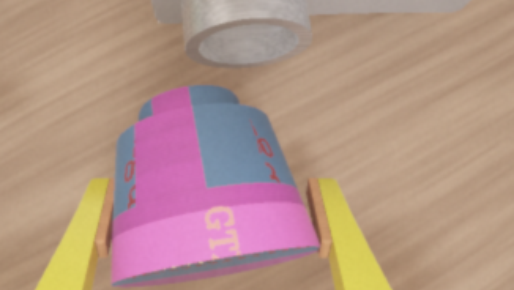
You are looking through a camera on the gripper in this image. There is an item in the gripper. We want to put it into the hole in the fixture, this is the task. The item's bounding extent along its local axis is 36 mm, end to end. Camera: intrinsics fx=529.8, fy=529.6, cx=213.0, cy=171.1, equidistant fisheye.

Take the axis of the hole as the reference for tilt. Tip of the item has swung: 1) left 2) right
1

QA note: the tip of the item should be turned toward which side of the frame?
Right

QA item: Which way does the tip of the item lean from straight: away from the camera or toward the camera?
The tip leans 6° away from the camera.

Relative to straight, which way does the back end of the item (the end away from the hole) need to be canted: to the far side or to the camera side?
Far side

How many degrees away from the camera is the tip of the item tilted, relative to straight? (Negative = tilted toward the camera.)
6°

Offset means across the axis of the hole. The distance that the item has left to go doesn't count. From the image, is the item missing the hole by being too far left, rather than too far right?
Yes
